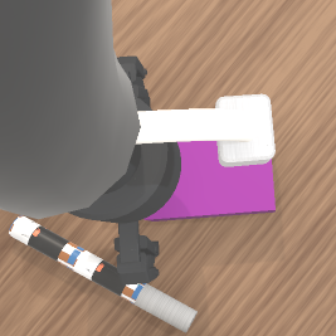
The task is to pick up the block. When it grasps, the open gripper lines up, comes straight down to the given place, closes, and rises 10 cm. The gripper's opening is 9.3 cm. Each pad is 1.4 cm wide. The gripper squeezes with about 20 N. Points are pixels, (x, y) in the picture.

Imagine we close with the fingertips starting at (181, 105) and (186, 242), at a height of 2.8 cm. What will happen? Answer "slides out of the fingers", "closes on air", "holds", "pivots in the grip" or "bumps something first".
holds
